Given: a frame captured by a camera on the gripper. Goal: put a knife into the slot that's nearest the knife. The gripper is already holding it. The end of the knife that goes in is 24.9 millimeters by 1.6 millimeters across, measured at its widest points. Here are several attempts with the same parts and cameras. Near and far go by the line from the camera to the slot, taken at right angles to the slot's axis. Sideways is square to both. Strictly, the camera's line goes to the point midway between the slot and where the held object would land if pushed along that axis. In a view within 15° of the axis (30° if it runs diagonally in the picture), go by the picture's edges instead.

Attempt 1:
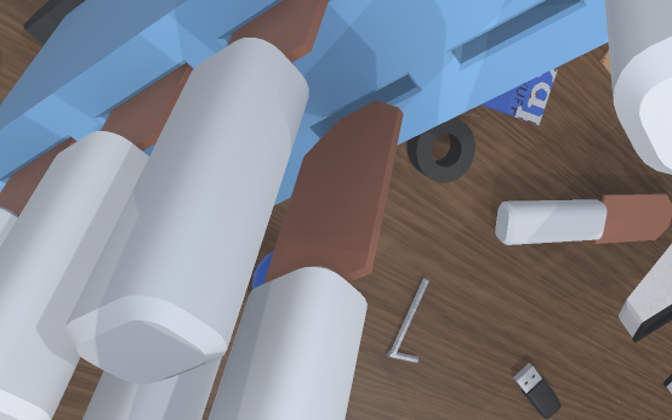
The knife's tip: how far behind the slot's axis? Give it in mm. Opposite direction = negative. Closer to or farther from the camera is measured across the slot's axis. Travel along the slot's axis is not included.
+0.5
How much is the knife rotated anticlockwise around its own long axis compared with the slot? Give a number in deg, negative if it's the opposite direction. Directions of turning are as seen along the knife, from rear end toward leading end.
0
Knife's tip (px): [358, 111]

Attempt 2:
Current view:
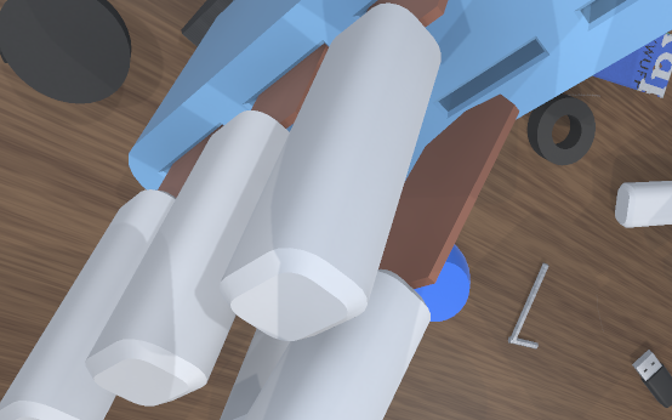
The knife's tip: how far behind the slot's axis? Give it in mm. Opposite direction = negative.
-0.2
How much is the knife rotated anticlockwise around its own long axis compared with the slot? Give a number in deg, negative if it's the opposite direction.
0
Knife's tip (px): [483, 104]

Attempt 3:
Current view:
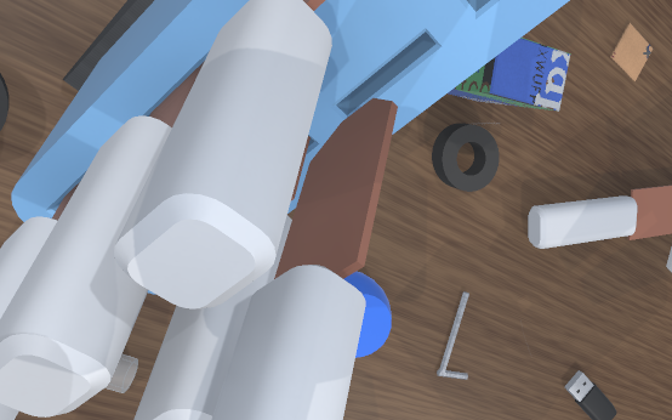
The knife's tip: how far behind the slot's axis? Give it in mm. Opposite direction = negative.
+5.7
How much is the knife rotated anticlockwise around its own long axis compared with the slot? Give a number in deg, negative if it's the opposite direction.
+1
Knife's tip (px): [358, 111]
